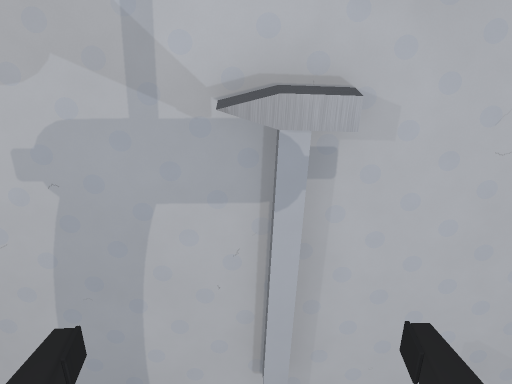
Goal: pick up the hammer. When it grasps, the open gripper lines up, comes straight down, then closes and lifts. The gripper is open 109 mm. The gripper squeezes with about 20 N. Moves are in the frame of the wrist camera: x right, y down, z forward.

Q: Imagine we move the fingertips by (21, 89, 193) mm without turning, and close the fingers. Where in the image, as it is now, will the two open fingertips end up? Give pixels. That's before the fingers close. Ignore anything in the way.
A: (207, 374) and (348, 372)

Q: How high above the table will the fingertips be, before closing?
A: 9 mm

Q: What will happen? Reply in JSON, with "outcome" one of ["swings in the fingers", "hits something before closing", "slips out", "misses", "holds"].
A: {"outcome": "swings in the fingers"}

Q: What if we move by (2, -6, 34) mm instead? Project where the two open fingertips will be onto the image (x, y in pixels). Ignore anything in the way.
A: (120, 299) and (381, 296)

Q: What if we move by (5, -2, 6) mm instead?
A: (104, 327) and (409, 323)
